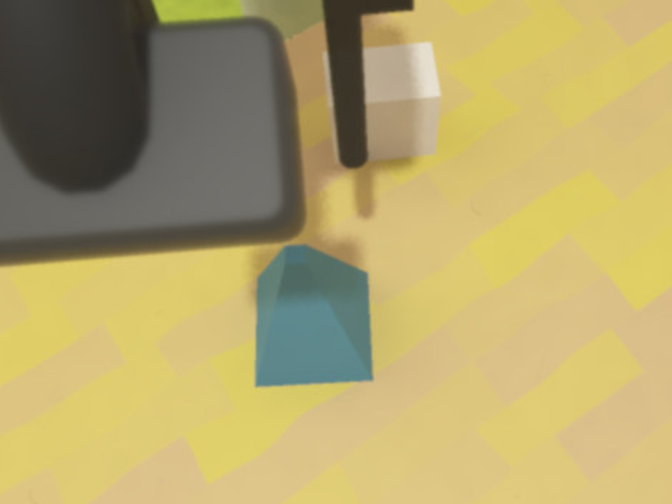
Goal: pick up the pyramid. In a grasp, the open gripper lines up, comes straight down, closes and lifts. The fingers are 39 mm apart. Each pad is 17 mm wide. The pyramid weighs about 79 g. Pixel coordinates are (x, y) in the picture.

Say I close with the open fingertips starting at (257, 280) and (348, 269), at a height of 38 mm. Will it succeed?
Yes
